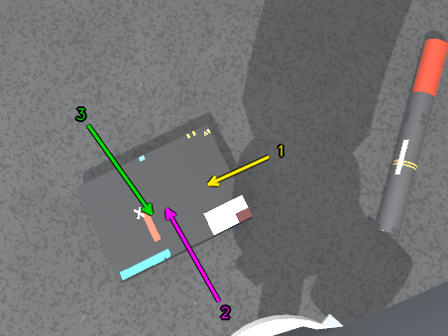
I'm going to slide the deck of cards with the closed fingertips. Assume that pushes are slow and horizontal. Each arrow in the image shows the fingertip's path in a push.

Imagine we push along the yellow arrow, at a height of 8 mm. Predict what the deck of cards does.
It slides along with almost no turn.
